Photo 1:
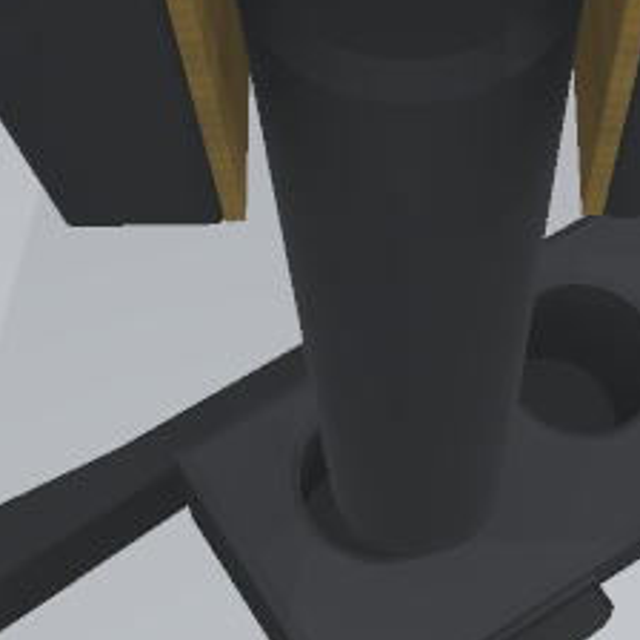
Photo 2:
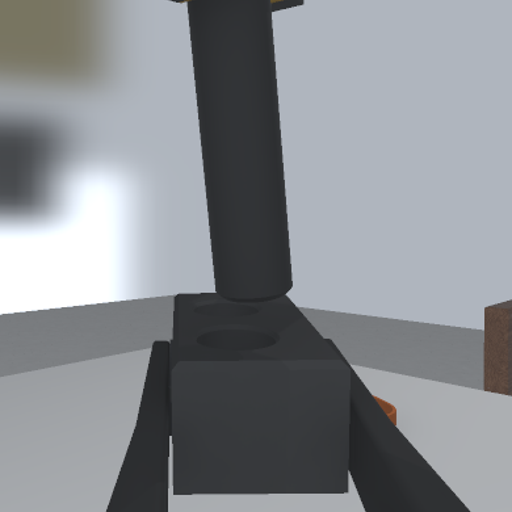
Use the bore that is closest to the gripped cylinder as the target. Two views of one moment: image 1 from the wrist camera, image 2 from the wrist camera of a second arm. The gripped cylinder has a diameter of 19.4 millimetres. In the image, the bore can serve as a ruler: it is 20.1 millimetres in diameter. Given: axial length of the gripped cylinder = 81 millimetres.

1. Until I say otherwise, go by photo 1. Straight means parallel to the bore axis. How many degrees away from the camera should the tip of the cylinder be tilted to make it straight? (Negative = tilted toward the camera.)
1.9°
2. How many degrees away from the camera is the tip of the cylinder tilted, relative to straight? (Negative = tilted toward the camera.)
-1.9°
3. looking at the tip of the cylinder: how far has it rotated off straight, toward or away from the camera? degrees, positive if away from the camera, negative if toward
-1.9°
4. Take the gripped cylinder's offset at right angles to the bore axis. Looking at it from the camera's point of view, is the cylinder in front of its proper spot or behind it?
front
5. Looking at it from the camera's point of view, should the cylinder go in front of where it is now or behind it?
behind
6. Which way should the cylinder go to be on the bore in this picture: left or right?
left
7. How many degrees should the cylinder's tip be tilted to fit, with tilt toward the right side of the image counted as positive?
-5.6°
